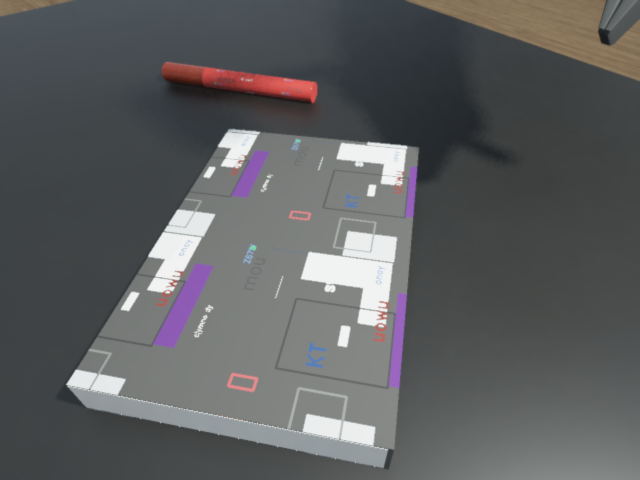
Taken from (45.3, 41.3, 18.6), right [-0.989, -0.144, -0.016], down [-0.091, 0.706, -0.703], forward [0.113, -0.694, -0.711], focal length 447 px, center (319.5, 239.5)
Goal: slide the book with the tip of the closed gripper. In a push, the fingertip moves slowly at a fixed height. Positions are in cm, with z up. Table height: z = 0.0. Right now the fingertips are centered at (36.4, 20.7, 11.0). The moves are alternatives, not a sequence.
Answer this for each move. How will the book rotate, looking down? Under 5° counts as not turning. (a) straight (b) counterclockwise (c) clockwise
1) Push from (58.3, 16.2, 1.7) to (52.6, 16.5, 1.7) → c
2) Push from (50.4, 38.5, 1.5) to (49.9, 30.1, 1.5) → a
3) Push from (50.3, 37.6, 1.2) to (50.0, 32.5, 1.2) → a
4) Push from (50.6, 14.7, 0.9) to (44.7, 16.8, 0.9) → c
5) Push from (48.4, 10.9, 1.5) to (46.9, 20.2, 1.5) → c
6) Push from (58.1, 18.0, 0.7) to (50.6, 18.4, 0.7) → c
